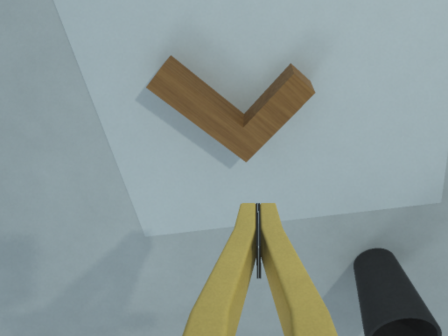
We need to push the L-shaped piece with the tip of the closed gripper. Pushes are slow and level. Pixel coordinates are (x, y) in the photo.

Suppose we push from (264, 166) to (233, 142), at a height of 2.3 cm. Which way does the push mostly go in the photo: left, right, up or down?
left

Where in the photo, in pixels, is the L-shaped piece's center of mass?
(234, 107)

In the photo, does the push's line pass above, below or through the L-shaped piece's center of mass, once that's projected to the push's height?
Below it

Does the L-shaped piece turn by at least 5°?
Yes
